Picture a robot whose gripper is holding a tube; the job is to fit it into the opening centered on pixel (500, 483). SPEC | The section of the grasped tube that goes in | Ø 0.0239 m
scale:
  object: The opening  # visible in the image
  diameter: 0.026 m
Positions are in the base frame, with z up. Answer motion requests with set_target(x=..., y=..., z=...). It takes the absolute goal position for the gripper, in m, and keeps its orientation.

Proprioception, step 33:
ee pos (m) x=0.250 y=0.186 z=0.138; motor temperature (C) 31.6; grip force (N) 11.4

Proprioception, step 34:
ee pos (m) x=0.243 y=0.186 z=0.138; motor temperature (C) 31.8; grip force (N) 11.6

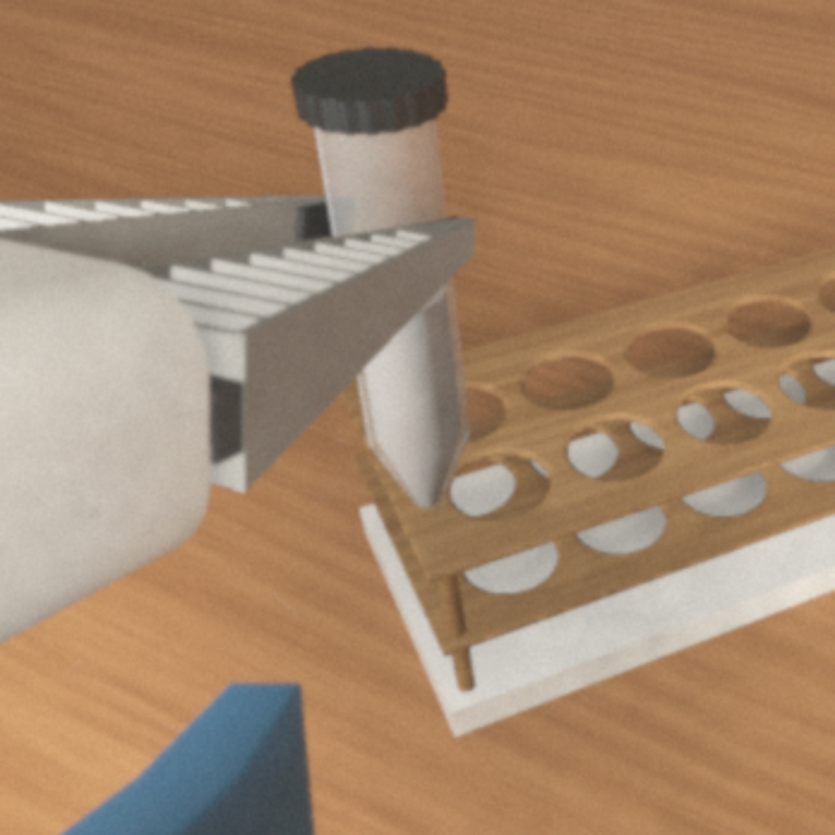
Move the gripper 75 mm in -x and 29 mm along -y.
set_target(x=0.168, y=0.157, z=0.138)

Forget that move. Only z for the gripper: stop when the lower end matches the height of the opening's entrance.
set_target(x=0.243, y=0.186, z=0.133)
